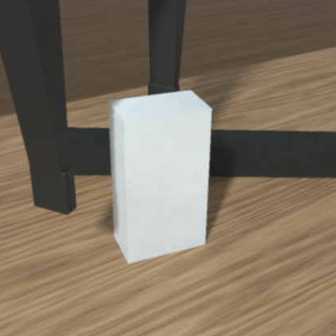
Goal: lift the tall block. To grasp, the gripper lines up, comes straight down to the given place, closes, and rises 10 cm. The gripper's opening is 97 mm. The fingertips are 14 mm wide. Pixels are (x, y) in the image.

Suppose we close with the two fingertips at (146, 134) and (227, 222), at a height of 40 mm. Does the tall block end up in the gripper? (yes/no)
yes
